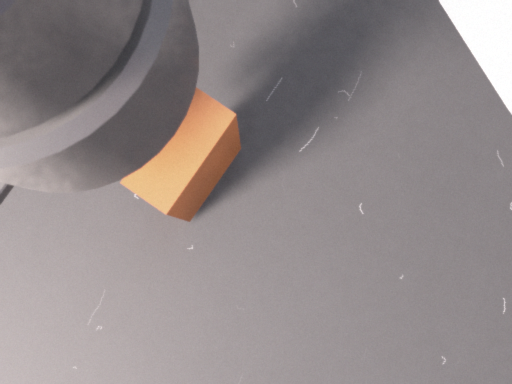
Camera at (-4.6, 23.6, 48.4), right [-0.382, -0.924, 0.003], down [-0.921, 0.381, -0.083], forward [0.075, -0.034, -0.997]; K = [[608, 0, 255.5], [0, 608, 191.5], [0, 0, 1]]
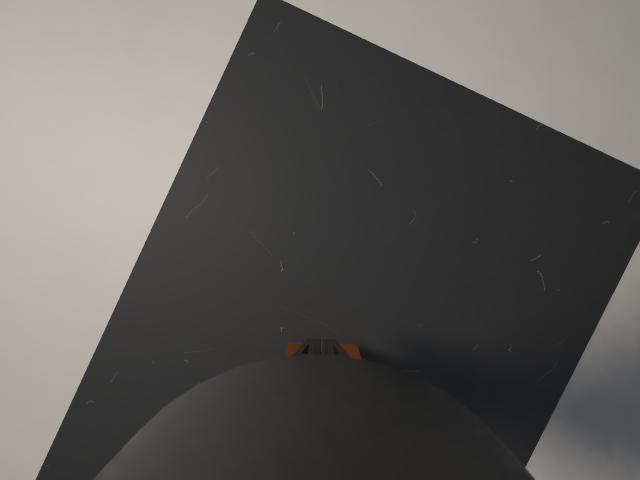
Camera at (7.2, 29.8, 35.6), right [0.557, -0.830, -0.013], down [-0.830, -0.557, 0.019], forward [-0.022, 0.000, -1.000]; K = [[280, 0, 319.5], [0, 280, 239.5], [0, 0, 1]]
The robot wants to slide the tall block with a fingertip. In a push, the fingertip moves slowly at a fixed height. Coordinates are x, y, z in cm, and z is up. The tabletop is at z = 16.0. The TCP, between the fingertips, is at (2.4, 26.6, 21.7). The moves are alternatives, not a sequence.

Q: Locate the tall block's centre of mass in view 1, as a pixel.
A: (190, 162)

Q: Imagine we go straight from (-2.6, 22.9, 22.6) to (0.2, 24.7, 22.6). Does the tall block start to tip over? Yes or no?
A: Yes

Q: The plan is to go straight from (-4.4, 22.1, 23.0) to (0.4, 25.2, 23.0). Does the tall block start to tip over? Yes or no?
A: Yes
